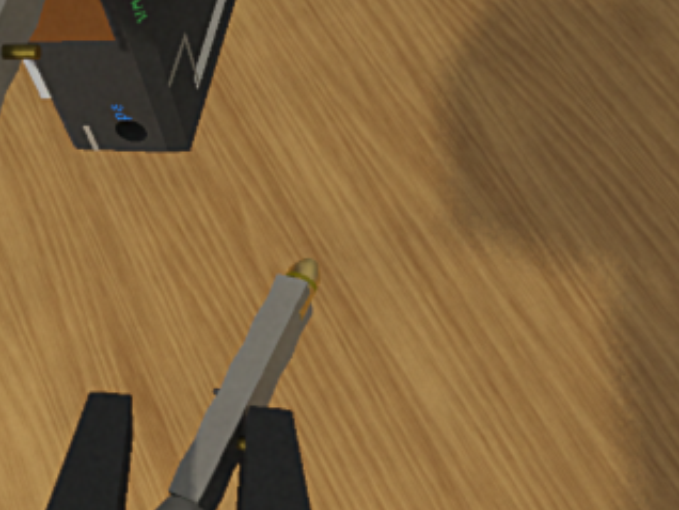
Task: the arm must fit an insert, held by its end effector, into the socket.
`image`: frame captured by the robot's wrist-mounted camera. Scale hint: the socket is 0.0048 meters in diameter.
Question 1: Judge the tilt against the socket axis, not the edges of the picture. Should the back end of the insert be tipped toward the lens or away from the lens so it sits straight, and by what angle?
Toward the lens, 2°
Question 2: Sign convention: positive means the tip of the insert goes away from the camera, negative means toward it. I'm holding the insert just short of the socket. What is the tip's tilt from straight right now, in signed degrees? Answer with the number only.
-2
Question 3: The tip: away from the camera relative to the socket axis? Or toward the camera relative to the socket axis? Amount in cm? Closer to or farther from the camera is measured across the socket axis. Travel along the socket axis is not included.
toward, 1.2 cm
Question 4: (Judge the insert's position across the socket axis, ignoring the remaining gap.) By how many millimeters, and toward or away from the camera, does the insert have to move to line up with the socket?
12 mm away from the camera.
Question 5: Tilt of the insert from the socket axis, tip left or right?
right
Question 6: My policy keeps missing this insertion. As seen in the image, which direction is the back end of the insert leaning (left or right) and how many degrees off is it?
Left, 12 degrees
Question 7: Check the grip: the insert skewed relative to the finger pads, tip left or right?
right
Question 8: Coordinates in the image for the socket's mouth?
(131, 131)
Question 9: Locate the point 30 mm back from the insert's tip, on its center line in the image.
(206, 470)
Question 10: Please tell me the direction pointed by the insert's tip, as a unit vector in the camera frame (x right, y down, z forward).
[0.46, -0.80, 0.39]
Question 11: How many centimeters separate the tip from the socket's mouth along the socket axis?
2.1 cm
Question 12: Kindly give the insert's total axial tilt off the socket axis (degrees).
12°
